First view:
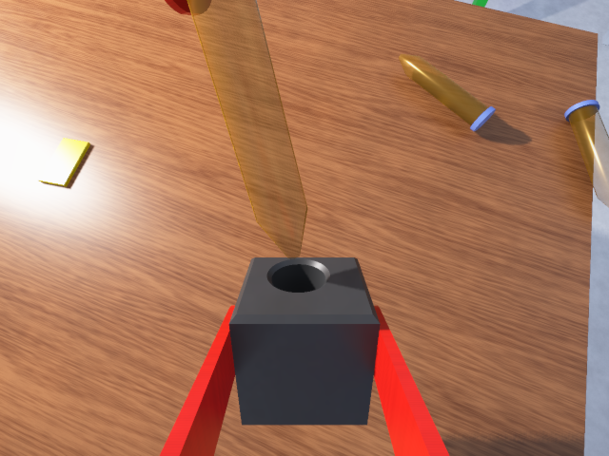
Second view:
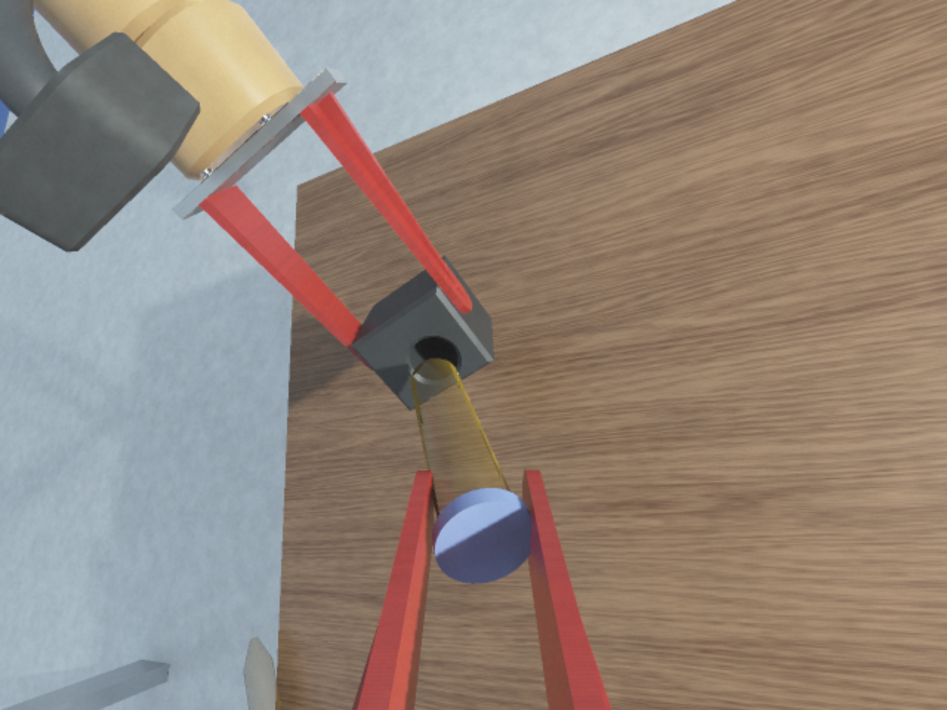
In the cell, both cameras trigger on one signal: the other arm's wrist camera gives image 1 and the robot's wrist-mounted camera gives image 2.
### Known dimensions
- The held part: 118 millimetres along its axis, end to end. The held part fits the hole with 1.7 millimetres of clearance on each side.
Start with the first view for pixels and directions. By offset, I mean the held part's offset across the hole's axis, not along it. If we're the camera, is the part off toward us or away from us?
toward us
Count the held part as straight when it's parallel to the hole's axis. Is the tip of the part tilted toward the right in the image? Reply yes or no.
yes
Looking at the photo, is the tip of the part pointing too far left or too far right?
It's pointing too far right.
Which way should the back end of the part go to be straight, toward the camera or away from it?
Toward the camera, by 3.4°.
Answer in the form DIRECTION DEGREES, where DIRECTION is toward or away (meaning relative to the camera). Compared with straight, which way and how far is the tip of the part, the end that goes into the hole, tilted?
toward 3.4
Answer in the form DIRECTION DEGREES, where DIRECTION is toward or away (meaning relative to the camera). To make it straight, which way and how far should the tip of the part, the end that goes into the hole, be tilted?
away 3.4
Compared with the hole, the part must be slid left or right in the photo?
Right
